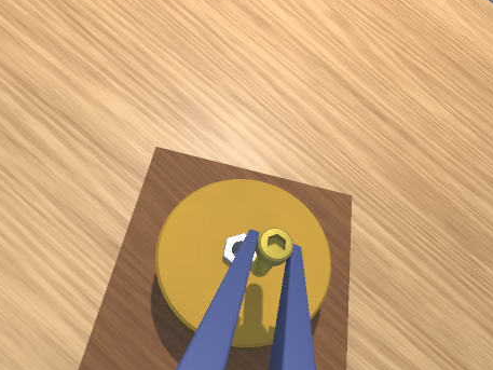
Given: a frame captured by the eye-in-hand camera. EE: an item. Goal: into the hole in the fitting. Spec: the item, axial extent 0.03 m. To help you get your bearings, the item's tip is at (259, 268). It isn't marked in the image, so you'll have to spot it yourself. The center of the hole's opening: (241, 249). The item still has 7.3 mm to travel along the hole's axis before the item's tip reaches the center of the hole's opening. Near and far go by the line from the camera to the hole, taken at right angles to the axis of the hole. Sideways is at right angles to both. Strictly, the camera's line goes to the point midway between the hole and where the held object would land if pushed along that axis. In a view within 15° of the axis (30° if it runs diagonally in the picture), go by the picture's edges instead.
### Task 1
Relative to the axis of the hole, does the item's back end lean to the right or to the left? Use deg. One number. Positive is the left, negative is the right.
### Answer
-1
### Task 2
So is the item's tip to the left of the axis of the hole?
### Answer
no
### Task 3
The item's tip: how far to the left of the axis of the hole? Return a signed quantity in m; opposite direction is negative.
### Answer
-0.0104
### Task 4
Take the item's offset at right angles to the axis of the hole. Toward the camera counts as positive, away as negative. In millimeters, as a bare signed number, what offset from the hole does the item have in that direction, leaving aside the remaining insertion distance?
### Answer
6.5
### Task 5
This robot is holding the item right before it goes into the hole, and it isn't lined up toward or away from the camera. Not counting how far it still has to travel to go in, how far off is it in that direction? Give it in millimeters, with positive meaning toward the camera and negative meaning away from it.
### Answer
+6.5 mm
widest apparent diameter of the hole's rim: 20 px
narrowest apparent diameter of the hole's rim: 18 px
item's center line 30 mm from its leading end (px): (276, 243)
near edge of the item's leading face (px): (255, 276)
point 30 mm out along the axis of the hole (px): (253, 222)
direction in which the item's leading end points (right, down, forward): [-0.28, 0.37, 0.88]
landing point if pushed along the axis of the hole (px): (256, 273)
